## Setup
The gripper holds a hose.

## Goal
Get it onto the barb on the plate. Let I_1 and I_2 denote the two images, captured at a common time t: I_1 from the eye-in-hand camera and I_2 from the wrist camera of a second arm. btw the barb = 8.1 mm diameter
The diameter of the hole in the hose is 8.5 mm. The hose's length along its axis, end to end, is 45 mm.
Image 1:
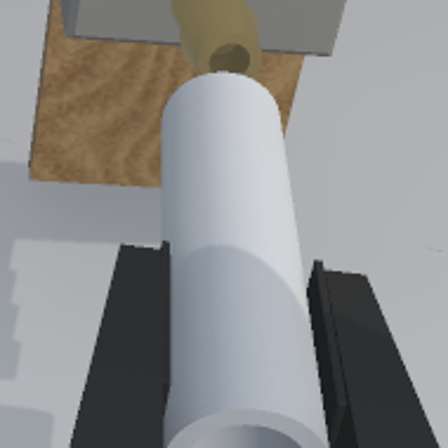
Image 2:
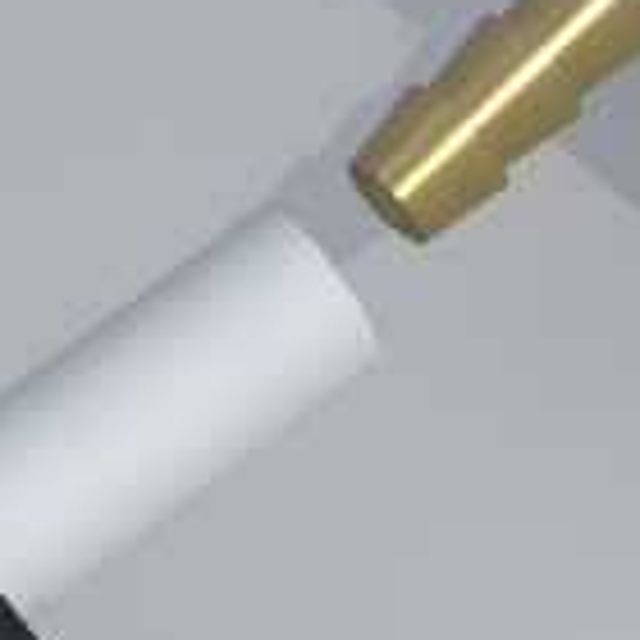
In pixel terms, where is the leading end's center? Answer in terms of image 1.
[220, 121]

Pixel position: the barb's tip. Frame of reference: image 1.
[229, 61]

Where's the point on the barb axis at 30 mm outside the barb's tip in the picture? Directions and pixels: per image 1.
[298, 252]

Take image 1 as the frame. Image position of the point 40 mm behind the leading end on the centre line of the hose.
[242, 418]

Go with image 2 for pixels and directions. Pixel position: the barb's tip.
[386, 204]

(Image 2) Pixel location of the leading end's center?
[328, 278]

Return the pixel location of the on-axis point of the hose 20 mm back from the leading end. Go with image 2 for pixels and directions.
[49, 482]

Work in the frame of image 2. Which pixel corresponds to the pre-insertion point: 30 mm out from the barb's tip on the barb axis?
[2, 569]

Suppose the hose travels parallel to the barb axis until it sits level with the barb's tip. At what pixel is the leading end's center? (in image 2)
[383, 226]

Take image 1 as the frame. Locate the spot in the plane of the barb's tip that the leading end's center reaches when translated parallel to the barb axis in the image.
[212, 97]

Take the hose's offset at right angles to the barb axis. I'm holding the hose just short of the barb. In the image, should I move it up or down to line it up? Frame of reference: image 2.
up

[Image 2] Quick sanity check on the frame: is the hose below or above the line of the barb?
Below

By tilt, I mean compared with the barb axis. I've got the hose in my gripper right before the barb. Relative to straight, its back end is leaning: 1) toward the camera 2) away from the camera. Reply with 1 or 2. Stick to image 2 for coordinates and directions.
2

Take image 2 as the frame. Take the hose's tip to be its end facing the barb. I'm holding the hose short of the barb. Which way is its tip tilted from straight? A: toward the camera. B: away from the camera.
A

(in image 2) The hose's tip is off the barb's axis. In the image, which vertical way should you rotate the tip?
Up

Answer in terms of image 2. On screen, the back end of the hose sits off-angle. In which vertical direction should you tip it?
Down

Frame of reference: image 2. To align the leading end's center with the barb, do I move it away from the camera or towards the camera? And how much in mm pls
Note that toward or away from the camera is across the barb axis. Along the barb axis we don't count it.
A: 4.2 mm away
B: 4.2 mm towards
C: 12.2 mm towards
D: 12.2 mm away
B
